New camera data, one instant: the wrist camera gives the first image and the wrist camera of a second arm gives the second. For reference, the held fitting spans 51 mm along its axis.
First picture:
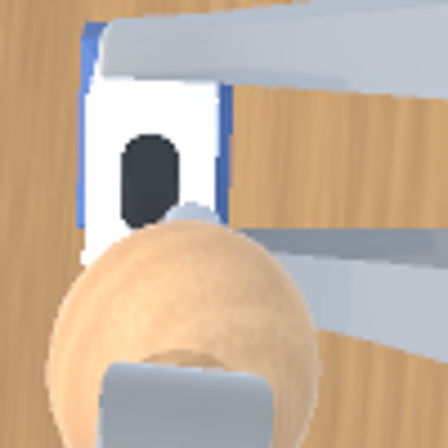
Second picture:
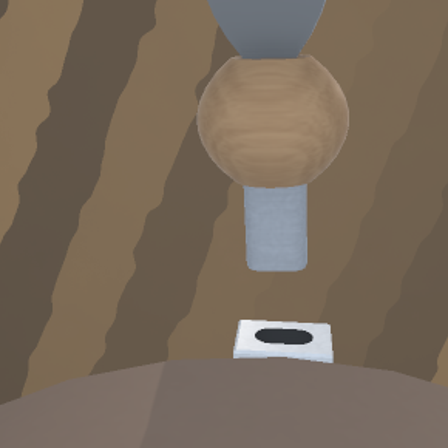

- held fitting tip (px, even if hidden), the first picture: (189, 252)
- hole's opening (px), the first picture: (150, 185)
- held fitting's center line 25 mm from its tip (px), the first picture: (181, 402)
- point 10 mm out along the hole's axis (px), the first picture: (146, 222)
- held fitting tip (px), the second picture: (277, 265)
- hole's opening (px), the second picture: (284, 336)
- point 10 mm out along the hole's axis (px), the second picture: (287, 273)
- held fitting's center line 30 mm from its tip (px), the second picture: (270, 42)
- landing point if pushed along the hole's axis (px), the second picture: (273, 346)
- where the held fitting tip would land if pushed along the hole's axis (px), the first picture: (190, 204)
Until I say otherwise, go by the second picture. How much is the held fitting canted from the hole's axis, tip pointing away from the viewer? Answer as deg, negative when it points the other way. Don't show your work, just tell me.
-0.5
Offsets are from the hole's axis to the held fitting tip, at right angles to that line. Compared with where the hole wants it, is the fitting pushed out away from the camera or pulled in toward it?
Pulled in
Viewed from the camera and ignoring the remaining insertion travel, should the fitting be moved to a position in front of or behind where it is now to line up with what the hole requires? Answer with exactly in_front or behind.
behind
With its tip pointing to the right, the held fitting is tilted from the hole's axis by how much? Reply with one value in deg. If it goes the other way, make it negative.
3.8
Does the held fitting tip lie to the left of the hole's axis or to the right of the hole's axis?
left
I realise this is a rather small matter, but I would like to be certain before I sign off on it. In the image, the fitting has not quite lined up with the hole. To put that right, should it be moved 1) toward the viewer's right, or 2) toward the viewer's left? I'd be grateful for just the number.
1
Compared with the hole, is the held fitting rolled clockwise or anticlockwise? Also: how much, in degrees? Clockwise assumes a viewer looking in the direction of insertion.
clockwise, 3.0°
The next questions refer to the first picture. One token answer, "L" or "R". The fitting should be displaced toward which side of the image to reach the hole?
L
